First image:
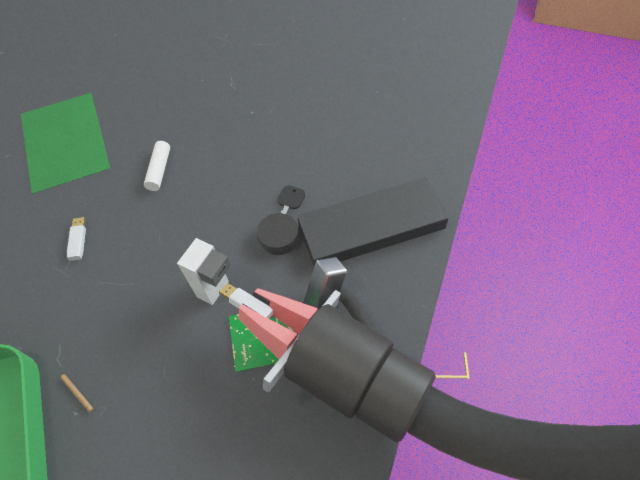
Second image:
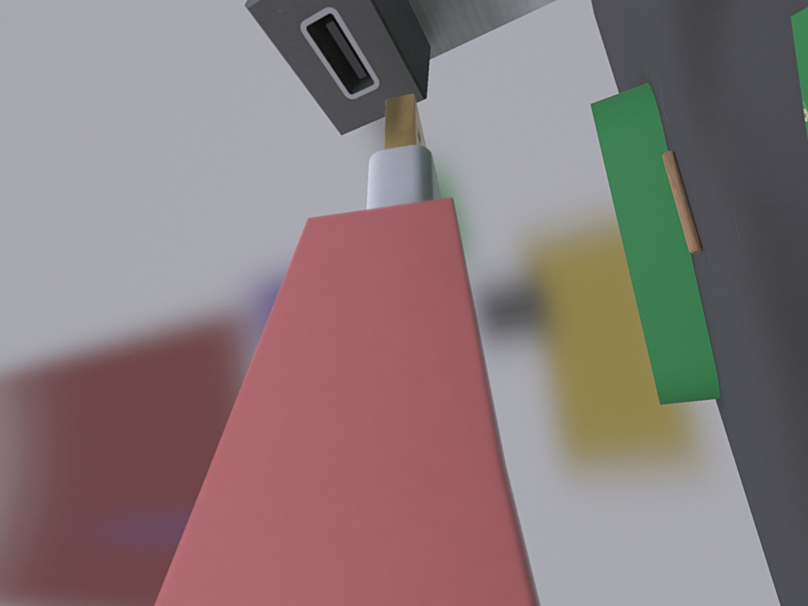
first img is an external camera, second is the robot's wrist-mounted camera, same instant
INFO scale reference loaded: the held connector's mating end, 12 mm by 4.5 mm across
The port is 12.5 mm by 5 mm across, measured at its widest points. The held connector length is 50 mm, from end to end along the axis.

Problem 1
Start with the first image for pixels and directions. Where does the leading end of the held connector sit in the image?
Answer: [223, 288]
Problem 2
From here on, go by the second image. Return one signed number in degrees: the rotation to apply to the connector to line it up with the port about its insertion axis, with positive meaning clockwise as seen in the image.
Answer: -16
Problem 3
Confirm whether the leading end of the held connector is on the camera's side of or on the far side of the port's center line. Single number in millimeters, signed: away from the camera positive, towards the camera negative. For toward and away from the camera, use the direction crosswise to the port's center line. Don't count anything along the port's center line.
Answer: 4.5
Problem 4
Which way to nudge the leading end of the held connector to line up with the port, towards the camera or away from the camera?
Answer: towards
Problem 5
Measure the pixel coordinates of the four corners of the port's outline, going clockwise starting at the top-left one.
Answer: [304, 27], [331, 11], [375, 83], [350, 95]
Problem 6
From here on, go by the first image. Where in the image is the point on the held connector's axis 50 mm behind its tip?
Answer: [268, 316]
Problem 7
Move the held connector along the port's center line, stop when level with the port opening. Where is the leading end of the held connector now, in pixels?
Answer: [216, 285]
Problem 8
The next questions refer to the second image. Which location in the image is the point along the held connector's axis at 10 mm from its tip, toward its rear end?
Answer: [408, 173]
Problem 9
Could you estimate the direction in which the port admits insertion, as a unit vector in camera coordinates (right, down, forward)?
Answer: [0.07, -0.84, 0.54]
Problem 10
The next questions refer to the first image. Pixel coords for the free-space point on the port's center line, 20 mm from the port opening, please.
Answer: [240, 280]
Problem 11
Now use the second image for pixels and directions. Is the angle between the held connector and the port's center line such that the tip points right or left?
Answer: left
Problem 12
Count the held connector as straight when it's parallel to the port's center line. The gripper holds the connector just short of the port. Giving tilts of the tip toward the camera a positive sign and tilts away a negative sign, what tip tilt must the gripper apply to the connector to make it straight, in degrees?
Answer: -2°
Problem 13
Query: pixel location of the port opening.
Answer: [341, 56]
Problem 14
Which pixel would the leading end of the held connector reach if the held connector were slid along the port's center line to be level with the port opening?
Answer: [410, 99]
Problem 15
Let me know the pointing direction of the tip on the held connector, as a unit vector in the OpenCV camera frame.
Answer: [0.00, -0.87, 0.50]
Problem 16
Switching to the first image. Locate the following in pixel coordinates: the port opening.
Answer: [221, 271]
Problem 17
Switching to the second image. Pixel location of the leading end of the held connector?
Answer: [407, 127]
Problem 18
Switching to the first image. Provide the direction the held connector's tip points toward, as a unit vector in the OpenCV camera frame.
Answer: [-0.84, -0.46, 0.28]
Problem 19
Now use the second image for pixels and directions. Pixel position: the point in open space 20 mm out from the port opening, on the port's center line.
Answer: [320, 139]
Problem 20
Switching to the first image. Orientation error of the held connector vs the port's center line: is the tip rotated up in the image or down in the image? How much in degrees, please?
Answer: up, 5 degrees
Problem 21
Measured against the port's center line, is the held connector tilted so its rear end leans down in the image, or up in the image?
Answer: down
